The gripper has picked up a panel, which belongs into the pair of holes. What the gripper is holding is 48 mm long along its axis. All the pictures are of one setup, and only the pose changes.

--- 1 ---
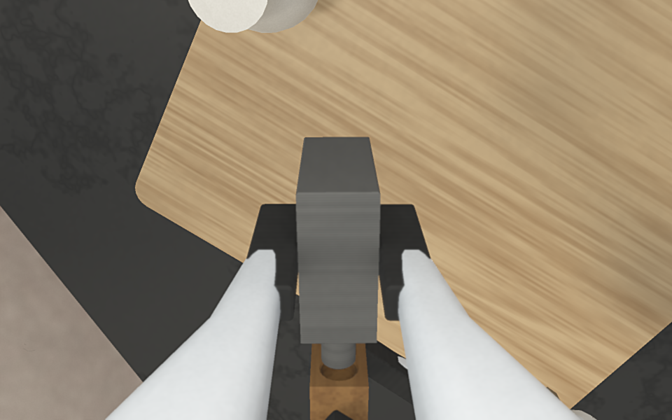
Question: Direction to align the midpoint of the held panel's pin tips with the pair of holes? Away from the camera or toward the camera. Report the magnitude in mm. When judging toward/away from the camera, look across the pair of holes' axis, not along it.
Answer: Toward, 0.2 mm
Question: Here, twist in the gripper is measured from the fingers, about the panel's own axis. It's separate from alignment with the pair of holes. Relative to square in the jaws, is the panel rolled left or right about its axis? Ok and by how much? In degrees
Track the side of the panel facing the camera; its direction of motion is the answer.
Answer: 0°
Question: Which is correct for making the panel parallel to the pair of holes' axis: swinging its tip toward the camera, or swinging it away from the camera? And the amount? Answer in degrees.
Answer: 0°
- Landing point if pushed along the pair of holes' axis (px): [338, 345]

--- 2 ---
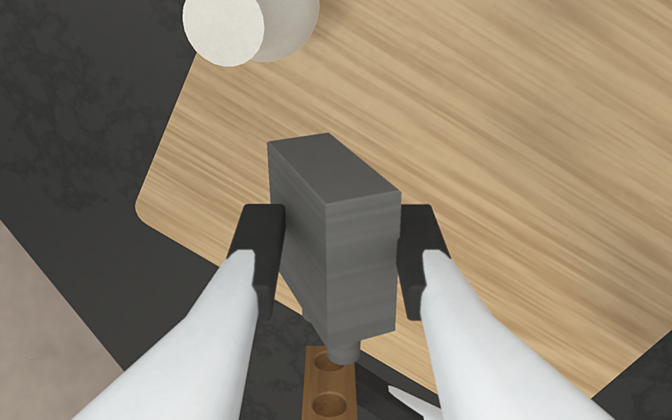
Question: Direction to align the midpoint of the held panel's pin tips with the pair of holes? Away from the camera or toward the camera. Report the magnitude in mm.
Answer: Away, 0.1 mm
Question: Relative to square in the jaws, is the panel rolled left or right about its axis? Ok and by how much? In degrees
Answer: Right, 22°
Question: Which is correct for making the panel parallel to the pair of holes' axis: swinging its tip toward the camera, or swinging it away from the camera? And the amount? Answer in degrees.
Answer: Toward, 3°
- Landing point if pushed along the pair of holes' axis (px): [330, 381]

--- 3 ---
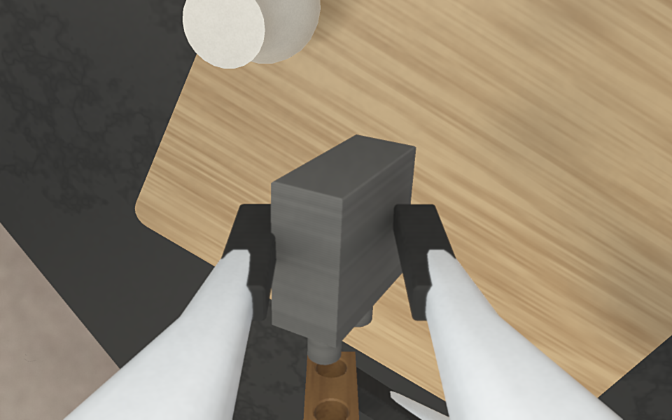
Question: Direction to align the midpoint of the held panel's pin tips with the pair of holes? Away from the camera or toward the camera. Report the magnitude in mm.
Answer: Toward, 1.0 mm
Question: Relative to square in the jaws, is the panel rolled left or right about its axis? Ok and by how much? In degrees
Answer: Left, 29°
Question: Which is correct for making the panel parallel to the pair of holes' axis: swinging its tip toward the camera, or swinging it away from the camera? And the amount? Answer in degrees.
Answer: Toward, 2°
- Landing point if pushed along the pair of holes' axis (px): [340, 385]

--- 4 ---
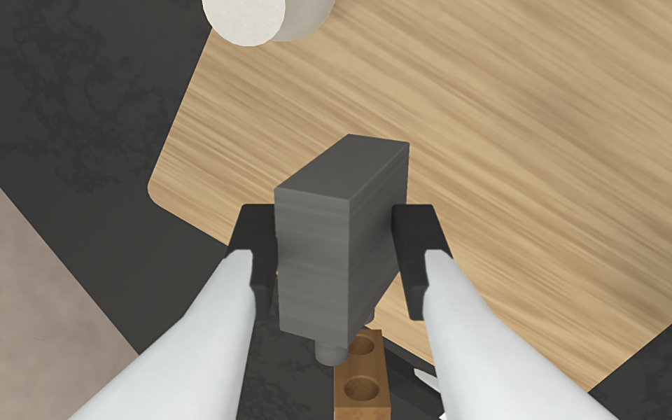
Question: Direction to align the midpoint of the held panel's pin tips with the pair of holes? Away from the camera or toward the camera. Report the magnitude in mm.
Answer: Away, 2.1 mm
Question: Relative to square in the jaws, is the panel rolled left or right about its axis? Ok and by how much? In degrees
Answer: Left, 24°
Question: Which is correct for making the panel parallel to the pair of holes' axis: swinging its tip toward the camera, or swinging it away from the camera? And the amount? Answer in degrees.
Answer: 0°
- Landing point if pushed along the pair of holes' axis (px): [345, 369]

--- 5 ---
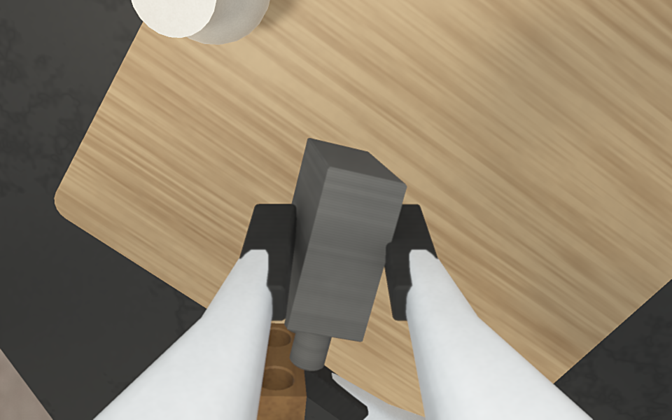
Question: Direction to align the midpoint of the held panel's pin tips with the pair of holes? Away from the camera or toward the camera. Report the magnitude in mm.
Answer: Toward, 0.3 mm
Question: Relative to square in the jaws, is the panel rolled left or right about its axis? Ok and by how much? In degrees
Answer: Right, 8°
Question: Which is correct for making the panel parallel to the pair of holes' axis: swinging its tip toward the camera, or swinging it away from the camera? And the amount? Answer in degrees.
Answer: Away, 6°
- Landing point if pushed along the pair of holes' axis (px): [301, 357]

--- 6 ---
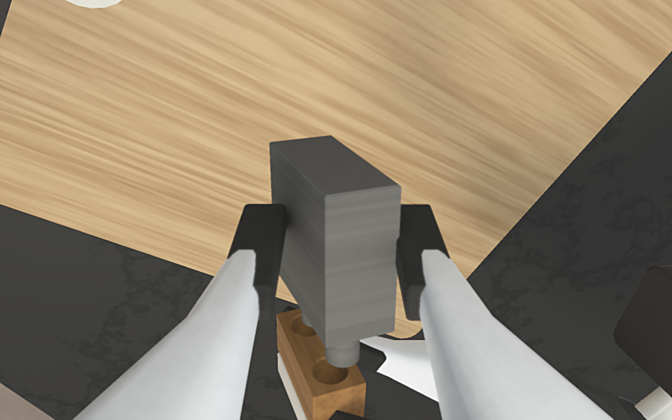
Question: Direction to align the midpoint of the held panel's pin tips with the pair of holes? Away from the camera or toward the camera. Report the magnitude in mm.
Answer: Away, 1.9 mm
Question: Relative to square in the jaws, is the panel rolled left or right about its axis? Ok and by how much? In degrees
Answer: Right, 22°
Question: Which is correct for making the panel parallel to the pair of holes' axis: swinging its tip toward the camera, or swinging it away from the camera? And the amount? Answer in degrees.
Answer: Away, 8°
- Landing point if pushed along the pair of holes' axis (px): [328, 351]
